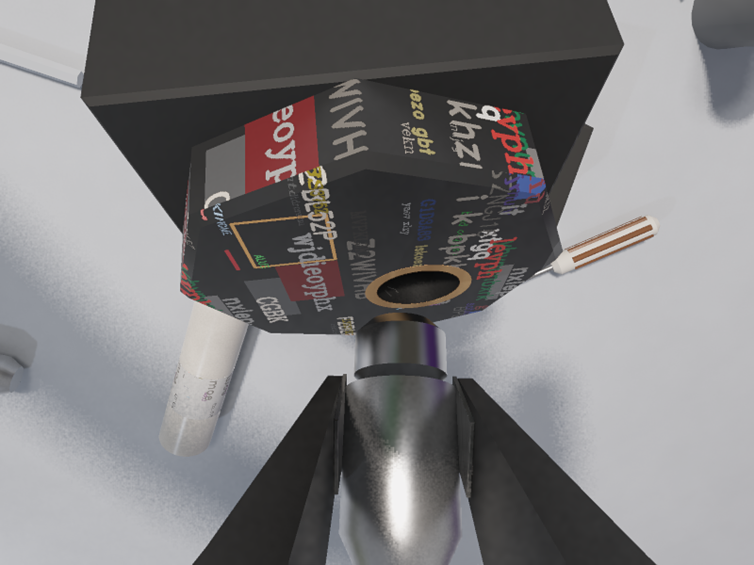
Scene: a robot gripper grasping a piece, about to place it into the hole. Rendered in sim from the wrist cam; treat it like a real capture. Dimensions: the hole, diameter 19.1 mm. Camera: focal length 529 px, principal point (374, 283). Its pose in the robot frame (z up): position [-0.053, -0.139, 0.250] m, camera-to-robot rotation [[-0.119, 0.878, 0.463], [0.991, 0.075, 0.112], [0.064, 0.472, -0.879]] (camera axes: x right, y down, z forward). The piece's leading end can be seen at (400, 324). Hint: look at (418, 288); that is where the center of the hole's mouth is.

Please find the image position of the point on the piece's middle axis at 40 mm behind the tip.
(400, 534)
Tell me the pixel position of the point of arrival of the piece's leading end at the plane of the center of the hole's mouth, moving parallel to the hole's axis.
(394, 280)
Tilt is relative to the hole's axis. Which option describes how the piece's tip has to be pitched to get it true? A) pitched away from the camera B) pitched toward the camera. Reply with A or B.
B
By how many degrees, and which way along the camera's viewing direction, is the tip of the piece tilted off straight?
2° away from the camera
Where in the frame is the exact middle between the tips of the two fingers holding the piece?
(398, 405)
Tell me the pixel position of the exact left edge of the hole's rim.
(376, 293)
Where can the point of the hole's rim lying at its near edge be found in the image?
(416, 271)
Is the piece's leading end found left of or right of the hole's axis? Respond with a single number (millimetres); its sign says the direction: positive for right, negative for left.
-5.0
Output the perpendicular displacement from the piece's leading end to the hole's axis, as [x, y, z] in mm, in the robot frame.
[3.4, 6.3, -3.6]
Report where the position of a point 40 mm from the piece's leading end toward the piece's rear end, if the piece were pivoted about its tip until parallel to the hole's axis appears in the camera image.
(427, 533)
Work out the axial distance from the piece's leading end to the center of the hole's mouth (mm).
10.1 mm
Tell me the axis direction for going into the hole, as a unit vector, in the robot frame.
[-0.60, -0.12, -0.79]
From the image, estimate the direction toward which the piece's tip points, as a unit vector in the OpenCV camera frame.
[0.02, -0.90, 0.43]
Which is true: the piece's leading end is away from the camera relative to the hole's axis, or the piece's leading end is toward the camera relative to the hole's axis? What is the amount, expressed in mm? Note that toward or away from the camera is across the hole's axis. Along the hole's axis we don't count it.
toward, 6.3 mm
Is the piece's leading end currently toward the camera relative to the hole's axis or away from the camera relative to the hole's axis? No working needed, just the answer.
toward
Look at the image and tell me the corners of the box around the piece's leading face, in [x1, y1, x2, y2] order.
[369, 312, 431, 334]
